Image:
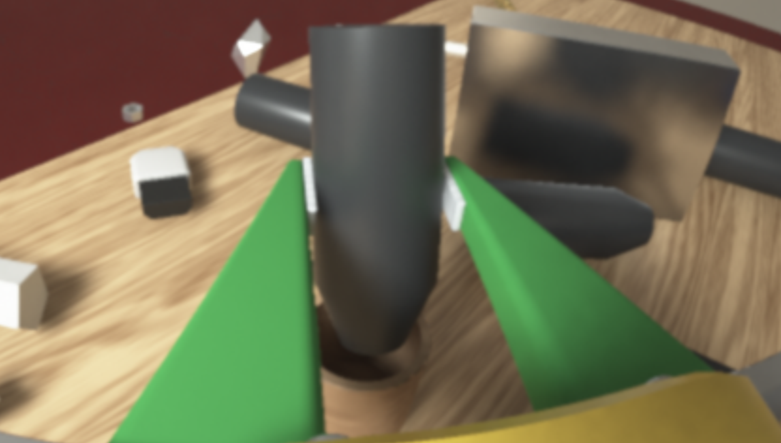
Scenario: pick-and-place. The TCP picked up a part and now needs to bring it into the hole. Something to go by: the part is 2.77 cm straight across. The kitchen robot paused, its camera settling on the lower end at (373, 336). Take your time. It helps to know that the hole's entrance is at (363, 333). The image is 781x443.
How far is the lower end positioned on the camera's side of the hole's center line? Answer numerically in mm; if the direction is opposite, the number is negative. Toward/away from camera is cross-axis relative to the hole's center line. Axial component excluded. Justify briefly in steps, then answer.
Lower end at (373, 336), hole at (363, 333)
Gap along the axis ≈ 3.8 mm
Pushed straight in, it lands at (371, 346)
Its miss has a component of 10.9 px closer to the camera
Scale that way ≈ 3.25 px/mm
Offset = 10.9 / 3.25 = 3.4 mm
Answer: 3.4
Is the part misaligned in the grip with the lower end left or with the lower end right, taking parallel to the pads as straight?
right
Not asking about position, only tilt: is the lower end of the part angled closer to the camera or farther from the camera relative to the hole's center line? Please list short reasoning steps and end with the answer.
If it were straight, the part would be seen about 37° from end-on
It's seen about 57° from end-on
Its top leans 57 - 37 = 20° farther from the camera, so its lower end points closer to the camera
Answer: closer
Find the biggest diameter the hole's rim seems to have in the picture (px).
117
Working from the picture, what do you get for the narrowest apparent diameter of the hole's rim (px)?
90
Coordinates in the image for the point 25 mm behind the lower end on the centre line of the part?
(376, 241)
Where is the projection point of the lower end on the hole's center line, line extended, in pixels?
(364, 324)
